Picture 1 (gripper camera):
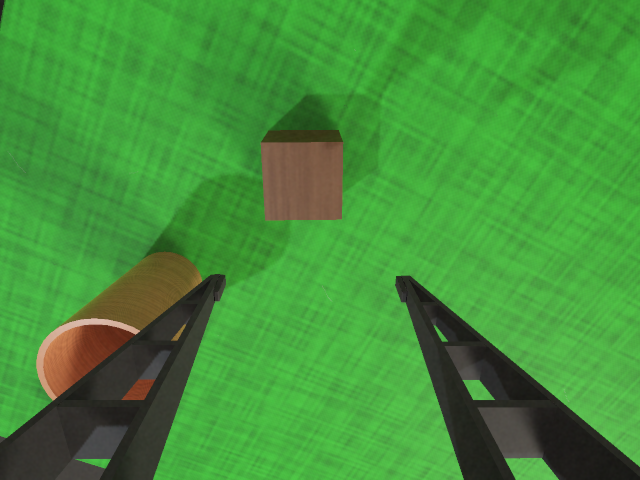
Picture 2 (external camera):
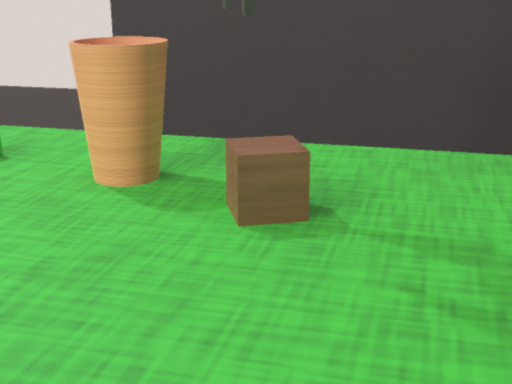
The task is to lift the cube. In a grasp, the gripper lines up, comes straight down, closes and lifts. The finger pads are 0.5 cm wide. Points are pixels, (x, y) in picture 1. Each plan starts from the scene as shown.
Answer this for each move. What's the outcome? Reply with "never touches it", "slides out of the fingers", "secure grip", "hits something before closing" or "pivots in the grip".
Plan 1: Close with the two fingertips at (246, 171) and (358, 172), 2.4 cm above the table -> secure grip
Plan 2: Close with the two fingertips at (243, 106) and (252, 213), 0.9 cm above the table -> never touches it
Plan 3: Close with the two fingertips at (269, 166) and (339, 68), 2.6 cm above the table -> hits something before closing
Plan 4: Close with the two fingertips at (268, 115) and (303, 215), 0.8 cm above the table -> secure grip
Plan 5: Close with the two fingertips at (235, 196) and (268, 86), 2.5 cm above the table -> never touches it
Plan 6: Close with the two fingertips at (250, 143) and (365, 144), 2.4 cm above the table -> secure grip
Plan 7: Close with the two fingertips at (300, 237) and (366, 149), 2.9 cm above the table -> slides out of the fingers
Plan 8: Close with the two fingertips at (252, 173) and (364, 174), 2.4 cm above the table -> secure grip
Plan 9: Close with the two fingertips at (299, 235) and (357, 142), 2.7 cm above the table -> slides out of the fingers
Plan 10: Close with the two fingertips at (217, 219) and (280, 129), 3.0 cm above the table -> slides out of the fingers
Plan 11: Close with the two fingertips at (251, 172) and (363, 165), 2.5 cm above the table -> secure grip
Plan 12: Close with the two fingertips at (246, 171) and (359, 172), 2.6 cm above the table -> secure grip
